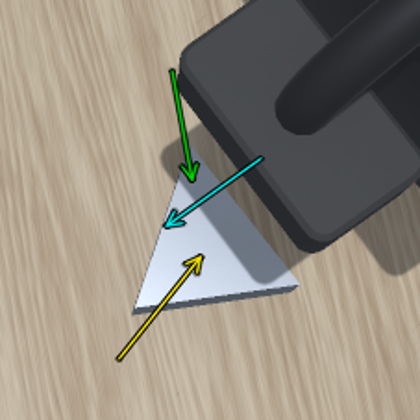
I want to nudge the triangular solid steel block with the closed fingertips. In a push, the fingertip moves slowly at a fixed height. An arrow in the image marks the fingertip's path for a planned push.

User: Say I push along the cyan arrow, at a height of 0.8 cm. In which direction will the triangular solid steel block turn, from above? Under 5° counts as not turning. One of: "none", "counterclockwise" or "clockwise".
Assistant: counterclockwise

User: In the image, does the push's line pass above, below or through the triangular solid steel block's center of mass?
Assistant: Above it
